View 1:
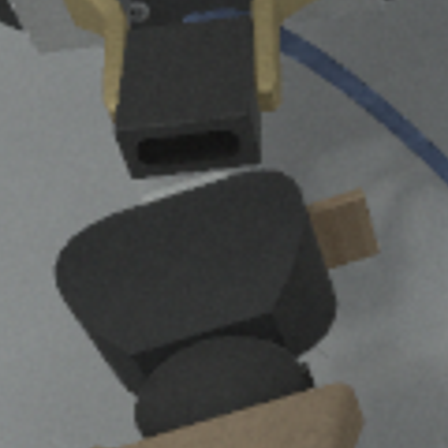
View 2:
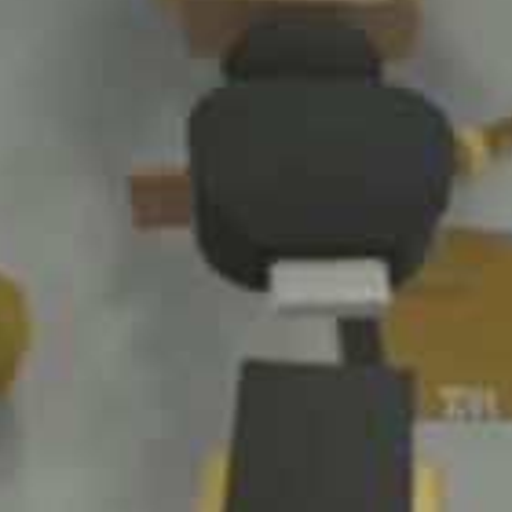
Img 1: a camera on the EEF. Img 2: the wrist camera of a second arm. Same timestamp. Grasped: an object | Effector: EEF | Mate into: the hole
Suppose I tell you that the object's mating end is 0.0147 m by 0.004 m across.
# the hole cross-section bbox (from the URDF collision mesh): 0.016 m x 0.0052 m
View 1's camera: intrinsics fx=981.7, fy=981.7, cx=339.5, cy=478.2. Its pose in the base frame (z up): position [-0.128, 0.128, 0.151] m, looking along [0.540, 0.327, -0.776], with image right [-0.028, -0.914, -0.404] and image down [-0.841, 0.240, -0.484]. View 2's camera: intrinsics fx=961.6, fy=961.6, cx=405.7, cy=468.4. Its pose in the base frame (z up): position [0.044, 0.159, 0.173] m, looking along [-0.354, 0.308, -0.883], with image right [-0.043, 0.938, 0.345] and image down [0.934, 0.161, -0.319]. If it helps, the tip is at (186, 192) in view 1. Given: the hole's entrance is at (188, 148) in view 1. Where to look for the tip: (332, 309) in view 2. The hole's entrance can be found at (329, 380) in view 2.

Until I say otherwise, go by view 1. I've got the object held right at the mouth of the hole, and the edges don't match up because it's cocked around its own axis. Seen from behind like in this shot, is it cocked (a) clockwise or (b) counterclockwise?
b
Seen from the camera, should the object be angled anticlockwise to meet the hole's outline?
No
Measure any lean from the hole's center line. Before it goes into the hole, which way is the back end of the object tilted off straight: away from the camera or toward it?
The back end is tilted 2.9° toward the camera.
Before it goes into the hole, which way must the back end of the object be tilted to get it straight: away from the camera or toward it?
The back end must be tilted 2.9° away from the camera.
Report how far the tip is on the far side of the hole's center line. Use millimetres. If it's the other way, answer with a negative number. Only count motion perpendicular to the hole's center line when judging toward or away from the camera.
-0.3
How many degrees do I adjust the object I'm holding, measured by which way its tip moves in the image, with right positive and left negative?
8.9°
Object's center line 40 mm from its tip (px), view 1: (222, 409)
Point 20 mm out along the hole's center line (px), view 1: (181, 245)
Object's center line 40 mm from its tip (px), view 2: (305, 59)
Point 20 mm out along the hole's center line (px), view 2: (340, 241)
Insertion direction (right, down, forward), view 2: [-0.04, 0.93, -0.37]
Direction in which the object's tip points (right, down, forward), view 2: [0.12, 0.93, -0.35]
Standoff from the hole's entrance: 9.7 mm
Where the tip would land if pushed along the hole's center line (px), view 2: (327, 379)
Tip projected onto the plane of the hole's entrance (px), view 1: (189, 147)
